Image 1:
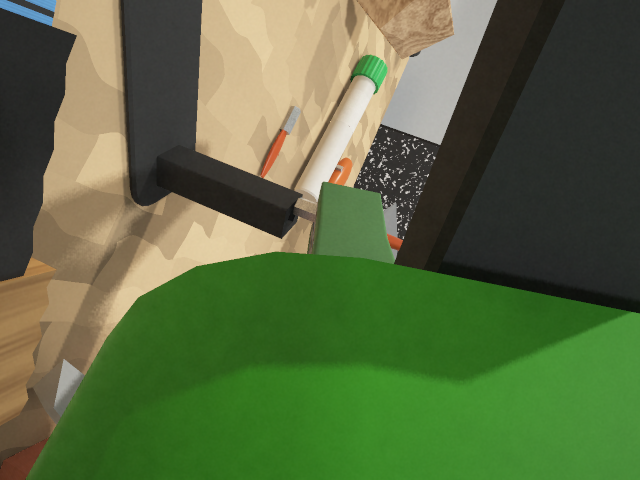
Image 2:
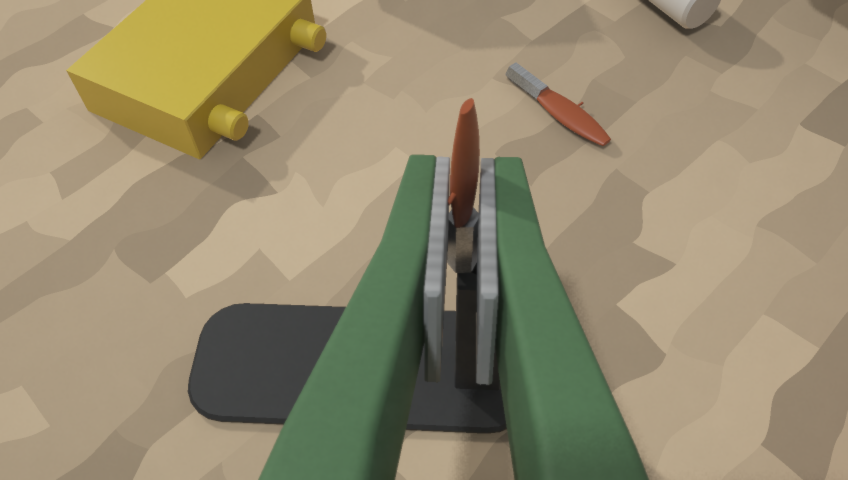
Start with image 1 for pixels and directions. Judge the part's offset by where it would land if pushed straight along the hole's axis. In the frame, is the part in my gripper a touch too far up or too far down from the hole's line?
up
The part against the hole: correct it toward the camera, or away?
away
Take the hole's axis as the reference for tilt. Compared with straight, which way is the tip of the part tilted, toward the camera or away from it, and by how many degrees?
Toward the camera, 1.7°
